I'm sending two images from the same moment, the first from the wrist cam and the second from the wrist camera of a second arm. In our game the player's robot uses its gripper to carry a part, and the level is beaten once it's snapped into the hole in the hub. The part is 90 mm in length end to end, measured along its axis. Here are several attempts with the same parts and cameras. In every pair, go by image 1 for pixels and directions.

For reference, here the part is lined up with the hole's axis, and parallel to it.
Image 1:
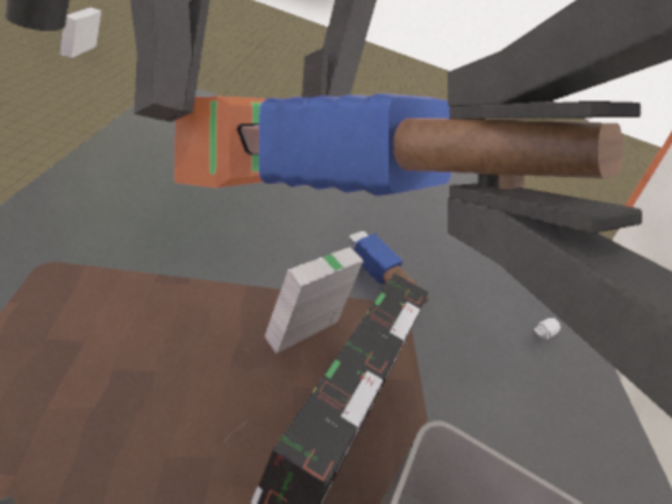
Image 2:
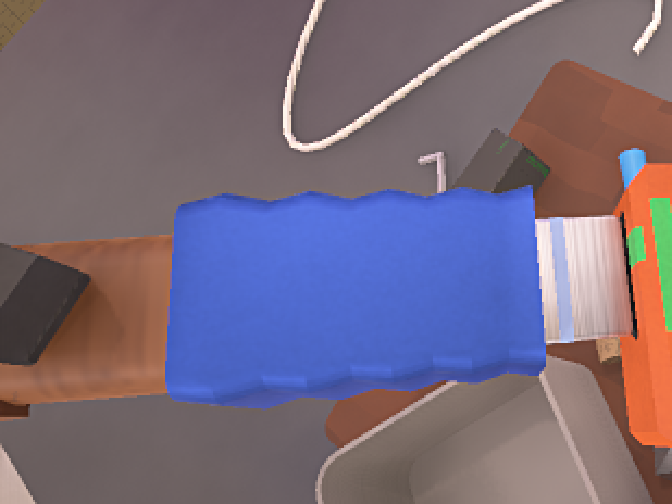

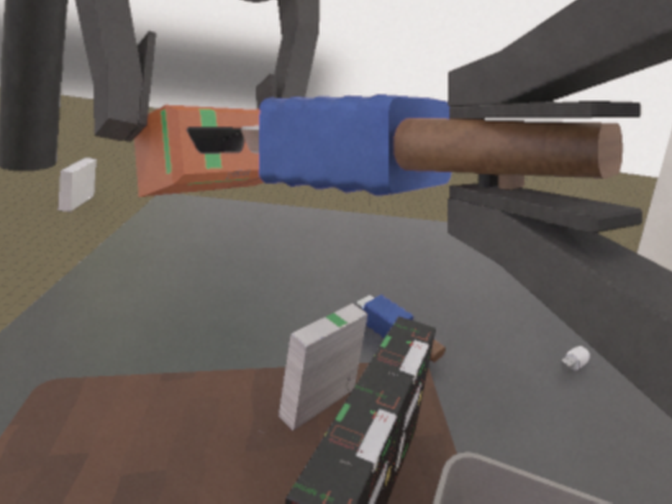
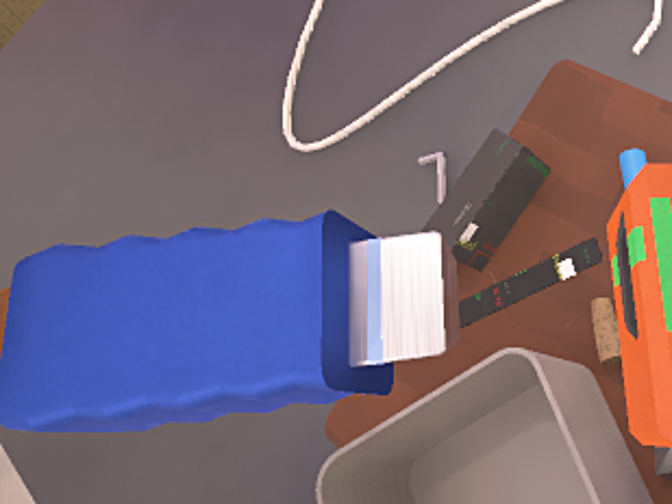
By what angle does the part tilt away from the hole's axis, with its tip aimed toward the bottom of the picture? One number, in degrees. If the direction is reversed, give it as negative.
-14

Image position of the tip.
x=269, y=138

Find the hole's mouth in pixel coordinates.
x=219, y=140

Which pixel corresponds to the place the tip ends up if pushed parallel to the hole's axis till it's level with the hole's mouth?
x=219, y=158

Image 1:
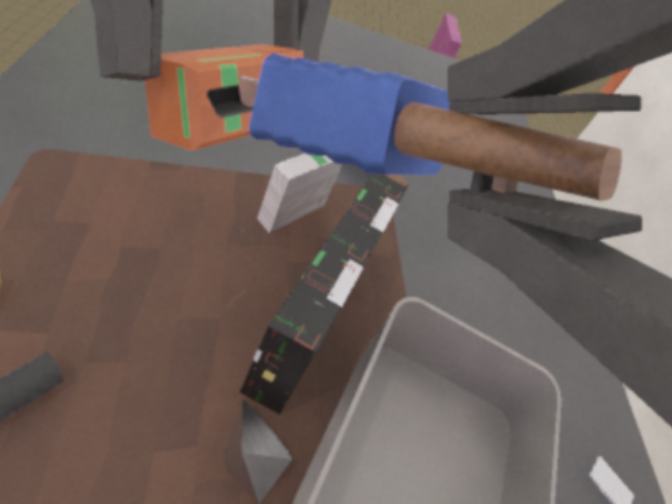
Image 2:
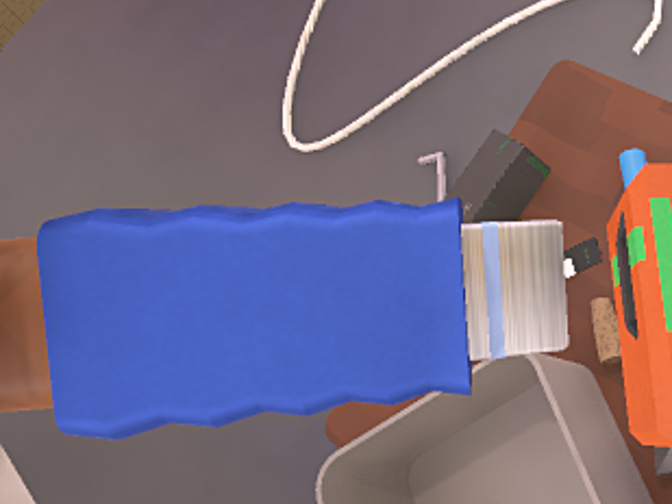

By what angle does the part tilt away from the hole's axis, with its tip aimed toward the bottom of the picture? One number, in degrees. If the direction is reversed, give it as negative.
0

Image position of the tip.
x=264, y=94

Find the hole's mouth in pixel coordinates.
x=240, y=99

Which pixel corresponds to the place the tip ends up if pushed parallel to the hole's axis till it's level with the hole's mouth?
x=241, y=89

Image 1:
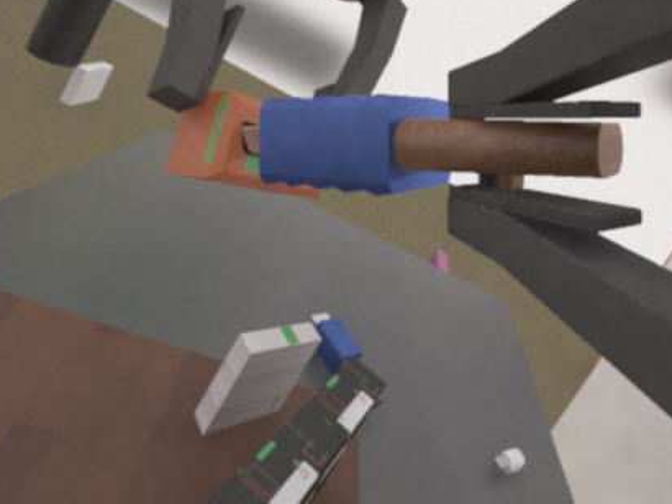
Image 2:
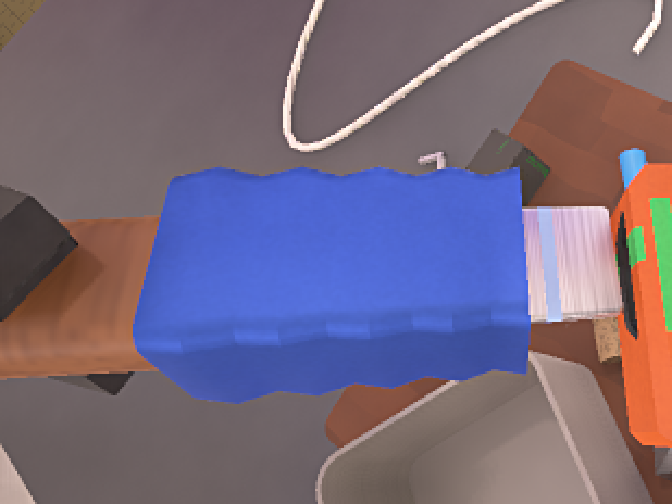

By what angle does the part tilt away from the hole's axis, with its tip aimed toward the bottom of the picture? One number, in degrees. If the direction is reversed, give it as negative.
0

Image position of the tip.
x=269, y=138

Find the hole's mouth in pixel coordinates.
x=268, y=143

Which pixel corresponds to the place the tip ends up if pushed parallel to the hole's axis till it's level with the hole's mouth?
x=265, y=138
